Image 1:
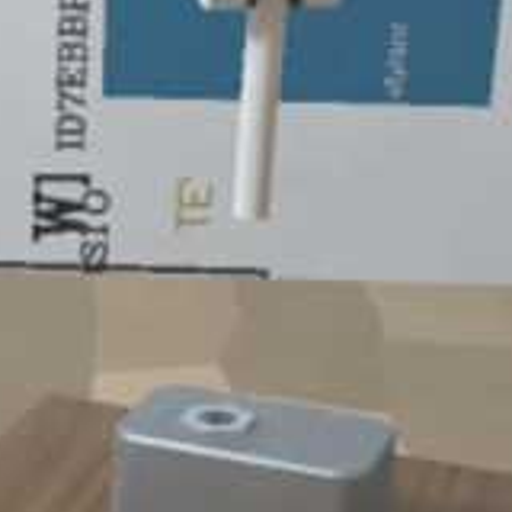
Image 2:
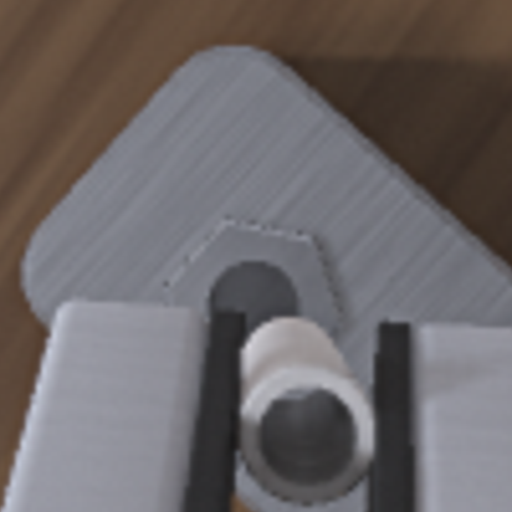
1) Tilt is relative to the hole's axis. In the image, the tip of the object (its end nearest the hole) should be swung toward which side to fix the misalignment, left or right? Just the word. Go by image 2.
right
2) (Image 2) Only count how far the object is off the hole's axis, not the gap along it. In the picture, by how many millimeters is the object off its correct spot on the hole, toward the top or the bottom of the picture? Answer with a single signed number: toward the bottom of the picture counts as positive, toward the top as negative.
+1.4 mm
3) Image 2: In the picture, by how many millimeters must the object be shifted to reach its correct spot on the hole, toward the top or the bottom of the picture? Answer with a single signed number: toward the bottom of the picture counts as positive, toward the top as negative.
-1.4 mm
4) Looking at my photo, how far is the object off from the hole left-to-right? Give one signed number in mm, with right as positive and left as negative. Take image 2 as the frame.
+3.8 mm
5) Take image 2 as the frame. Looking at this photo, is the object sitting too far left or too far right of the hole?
It's sitting too far right.
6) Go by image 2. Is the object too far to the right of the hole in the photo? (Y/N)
Y
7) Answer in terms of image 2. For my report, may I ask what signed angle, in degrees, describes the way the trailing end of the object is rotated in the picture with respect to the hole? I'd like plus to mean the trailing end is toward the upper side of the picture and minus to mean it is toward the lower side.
+2°
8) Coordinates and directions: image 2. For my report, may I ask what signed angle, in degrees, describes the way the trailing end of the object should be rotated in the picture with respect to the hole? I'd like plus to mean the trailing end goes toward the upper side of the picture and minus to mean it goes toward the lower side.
-2°
